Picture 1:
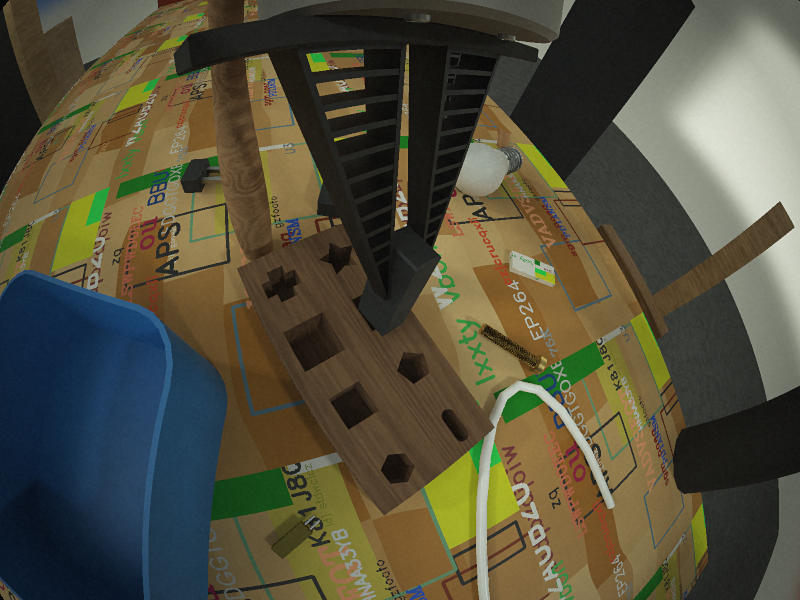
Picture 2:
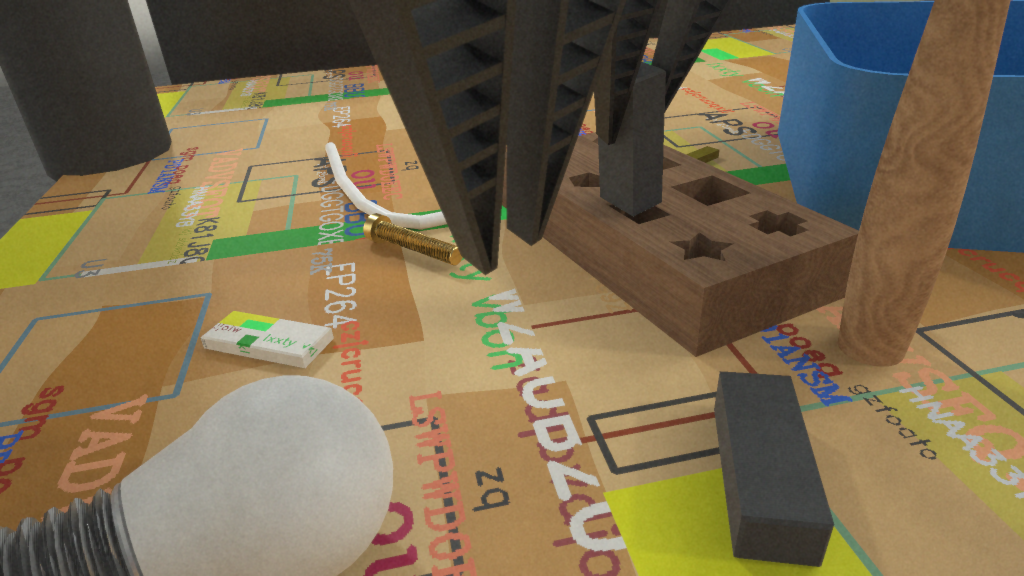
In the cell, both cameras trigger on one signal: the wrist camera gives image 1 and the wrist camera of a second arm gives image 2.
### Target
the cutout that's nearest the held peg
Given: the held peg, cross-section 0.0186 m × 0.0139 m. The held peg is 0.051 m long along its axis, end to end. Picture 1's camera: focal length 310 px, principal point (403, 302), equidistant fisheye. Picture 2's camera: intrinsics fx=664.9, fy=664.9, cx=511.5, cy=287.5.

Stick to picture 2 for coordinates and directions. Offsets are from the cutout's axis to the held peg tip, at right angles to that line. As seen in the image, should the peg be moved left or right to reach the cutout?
Right

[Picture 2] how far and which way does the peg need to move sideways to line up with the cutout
3 mm right

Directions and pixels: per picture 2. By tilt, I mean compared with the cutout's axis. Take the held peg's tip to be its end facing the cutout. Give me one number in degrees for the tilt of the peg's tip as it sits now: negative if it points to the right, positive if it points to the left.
-3°

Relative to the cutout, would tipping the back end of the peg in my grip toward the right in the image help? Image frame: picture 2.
Yes

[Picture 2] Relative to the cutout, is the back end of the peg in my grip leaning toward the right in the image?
No

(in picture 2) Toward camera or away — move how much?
4 mm toward the camera.

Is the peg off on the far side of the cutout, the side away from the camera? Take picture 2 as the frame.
Yes

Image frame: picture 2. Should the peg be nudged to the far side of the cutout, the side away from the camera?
No

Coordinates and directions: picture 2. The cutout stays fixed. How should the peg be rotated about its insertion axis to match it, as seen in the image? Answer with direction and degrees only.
clockwise 6 degrees

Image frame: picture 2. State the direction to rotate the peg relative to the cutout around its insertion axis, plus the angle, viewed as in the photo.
clockwise, 6°

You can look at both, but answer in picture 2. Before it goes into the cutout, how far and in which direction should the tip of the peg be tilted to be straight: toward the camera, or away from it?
7° toward the camera

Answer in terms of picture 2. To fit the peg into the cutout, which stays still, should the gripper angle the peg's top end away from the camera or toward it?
Angle the top end 7 degrees away from the camera.
